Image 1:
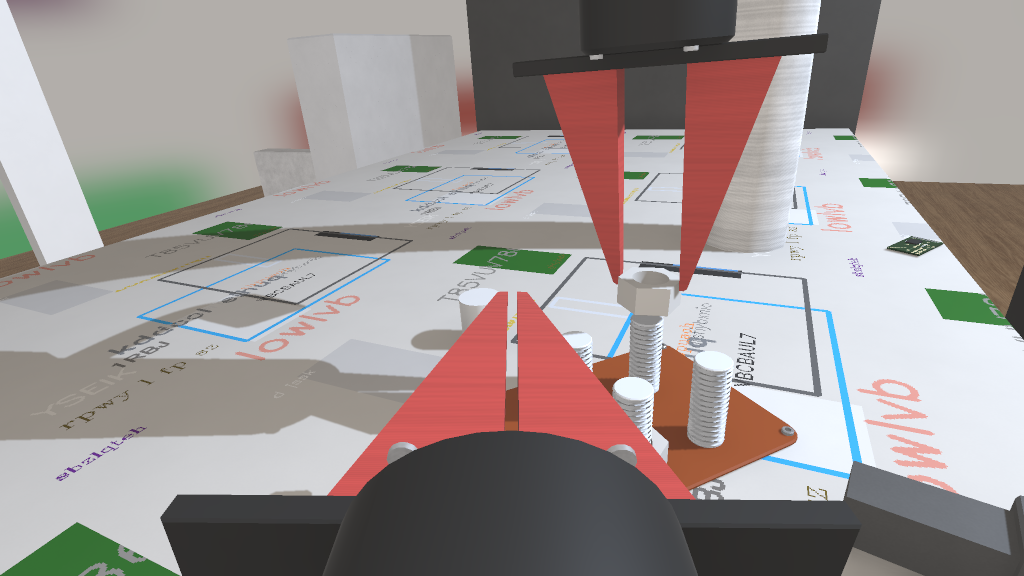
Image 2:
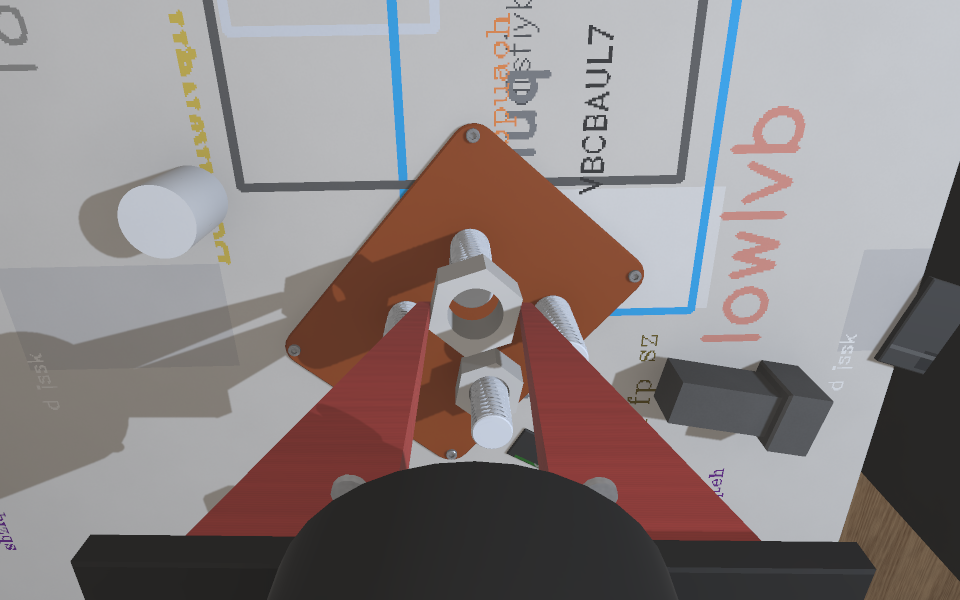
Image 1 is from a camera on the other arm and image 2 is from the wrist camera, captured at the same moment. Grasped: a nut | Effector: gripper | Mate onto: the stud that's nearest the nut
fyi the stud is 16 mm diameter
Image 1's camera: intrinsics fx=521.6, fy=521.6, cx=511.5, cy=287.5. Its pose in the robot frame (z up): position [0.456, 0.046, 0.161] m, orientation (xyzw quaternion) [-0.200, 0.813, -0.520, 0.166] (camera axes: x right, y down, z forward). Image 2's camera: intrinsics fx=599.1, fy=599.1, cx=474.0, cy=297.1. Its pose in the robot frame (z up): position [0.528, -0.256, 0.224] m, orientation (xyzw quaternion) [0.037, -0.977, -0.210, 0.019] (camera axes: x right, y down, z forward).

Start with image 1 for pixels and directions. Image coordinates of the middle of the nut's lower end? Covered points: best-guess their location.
[648, 303]

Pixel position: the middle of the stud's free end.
[647, 317]

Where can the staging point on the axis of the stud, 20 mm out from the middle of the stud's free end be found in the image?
[648, 280]

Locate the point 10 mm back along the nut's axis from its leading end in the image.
[649, 284]

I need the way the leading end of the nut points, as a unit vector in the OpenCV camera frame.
[0.02, 0.91, 0.41]

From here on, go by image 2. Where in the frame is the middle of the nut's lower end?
[472, 296]

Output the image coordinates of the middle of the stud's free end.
[471, 287]

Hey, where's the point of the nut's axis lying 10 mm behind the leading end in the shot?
[474, 309]

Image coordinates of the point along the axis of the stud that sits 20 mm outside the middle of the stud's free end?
[473, 313]

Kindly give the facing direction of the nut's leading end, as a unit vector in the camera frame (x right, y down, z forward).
[-0.06, -0.40, 0.92]

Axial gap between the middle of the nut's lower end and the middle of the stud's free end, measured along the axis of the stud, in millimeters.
7.6 mm

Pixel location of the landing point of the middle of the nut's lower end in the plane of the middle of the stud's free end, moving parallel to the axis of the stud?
[472, 287]

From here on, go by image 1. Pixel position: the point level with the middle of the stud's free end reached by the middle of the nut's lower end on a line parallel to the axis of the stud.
[647, 317]
